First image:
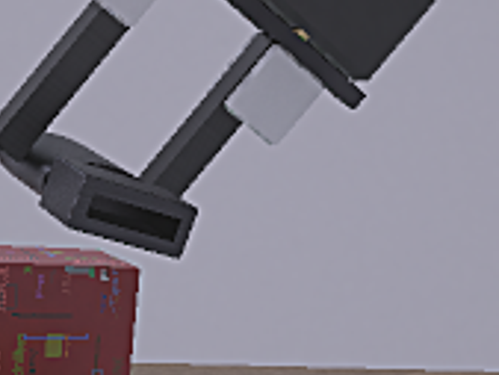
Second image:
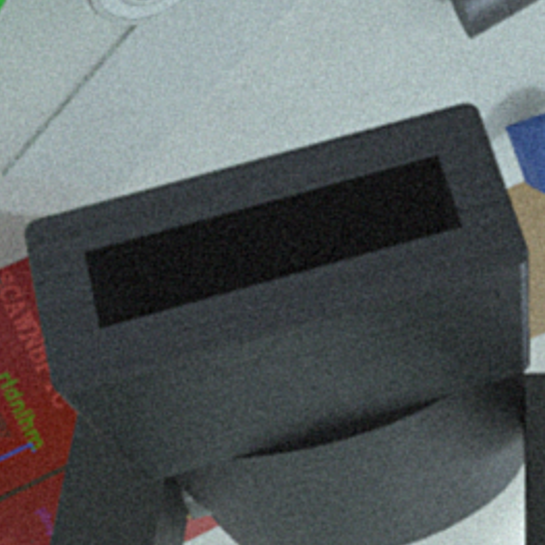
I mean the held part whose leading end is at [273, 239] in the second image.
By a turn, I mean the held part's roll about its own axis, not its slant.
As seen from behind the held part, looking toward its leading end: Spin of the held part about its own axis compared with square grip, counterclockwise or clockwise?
Clockwise
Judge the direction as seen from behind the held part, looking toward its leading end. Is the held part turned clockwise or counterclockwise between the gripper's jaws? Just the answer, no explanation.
Clockwise
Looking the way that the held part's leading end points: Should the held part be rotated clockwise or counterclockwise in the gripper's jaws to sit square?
Counterclockwise
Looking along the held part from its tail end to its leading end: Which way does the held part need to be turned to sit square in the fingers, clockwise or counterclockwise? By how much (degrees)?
Counterclockwise, 17 degrees
